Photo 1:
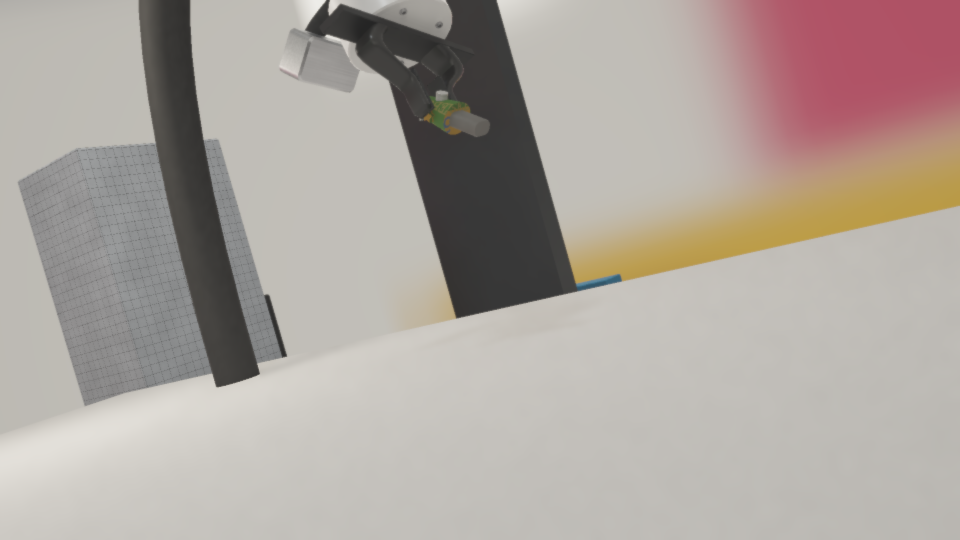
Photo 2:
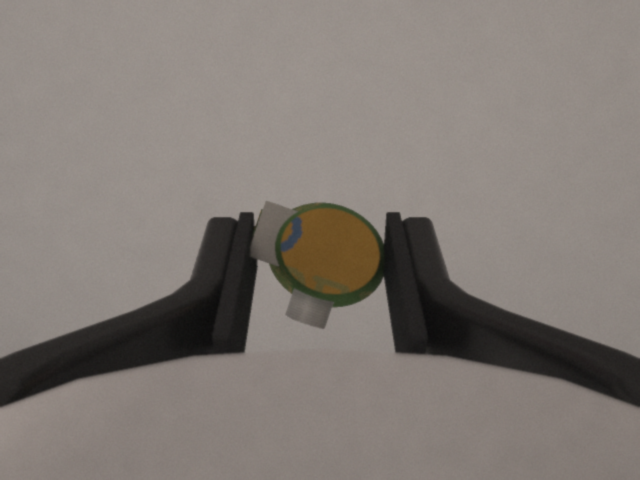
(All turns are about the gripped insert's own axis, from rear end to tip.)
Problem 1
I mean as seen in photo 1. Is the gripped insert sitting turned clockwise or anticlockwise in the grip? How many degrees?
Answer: anticlockwise, 19°
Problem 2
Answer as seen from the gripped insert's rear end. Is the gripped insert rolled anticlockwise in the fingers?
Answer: no
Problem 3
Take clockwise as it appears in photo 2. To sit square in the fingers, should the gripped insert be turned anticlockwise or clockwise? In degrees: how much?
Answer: anticlockwise, 19°
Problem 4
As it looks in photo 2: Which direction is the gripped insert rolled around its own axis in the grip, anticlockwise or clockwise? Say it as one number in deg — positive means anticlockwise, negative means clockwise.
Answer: -19
